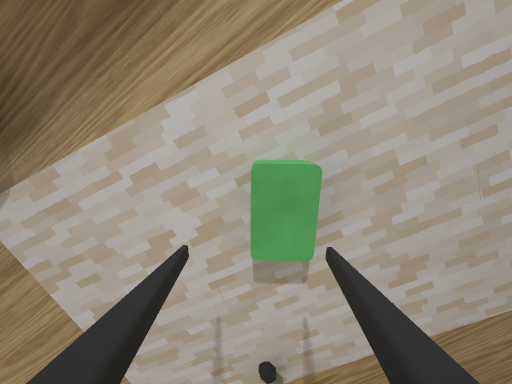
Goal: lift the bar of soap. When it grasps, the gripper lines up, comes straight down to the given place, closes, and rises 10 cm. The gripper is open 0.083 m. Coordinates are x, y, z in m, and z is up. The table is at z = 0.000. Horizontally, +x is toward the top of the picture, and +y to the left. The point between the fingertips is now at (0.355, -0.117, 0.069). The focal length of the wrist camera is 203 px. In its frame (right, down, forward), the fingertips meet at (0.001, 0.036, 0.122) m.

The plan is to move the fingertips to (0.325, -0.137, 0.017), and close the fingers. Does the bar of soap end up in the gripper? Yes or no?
Yes

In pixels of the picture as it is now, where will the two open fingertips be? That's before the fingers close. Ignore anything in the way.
(233, 248) and (326, 250)

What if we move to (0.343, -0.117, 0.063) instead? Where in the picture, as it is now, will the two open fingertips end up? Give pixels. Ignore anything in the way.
(194, 262) and (321, 263)

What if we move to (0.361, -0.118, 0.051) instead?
(198, 229) and (319, 231)

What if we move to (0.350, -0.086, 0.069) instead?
(139, 259) and (274, 261)
